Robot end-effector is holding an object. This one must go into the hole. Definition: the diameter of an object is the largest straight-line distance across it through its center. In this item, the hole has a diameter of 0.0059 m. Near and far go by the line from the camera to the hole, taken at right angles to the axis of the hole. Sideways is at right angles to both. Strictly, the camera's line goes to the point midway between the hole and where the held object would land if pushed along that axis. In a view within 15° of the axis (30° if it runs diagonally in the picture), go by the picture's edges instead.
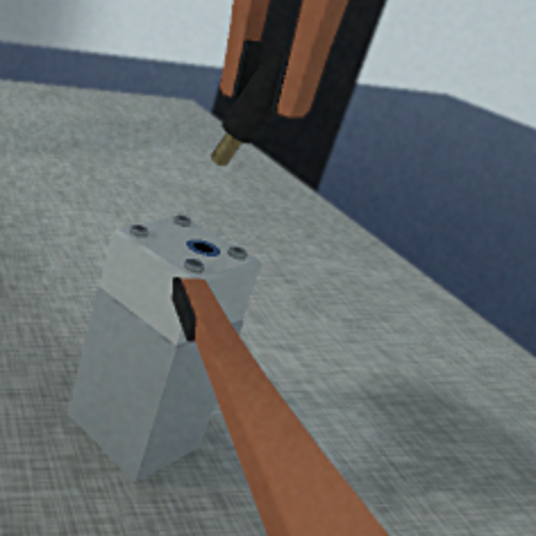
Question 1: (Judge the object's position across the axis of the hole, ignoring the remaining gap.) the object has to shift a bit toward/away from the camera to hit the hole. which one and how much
toward, 8.5 mm
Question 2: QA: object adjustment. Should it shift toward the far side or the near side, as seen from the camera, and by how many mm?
Near side, 8.5 mm
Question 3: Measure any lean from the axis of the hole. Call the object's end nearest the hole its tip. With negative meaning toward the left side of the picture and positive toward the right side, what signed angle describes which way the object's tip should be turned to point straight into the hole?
+16.5°
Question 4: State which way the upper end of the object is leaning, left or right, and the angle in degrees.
Right, 16.5 degrees
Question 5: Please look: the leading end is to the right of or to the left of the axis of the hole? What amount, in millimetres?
3.2 mm left
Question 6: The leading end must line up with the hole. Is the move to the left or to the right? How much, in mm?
3.2 mm right
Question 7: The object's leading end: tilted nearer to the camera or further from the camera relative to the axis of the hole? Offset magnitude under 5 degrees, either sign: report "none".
Further
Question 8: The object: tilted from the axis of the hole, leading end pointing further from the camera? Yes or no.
Yes
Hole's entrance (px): [203, 247]
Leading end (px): [217, 162]
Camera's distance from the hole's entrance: 20.3 cm
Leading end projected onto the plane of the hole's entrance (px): [196, 233]
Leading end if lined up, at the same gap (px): [225, 173]
